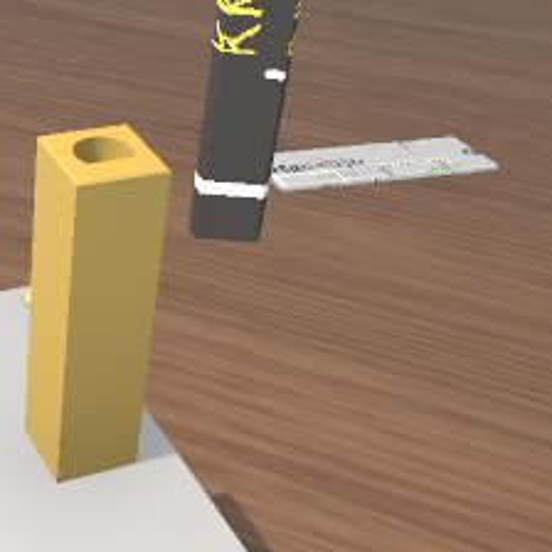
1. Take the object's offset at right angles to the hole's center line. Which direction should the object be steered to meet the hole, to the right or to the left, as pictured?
It should be steered to the left.
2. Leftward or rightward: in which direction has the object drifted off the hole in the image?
Rightward
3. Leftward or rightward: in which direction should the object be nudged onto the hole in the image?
Leftward
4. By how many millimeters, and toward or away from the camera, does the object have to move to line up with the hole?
29.2 mm away from the camera.
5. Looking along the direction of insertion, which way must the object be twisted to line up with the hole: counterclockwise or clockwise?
counterclockwise
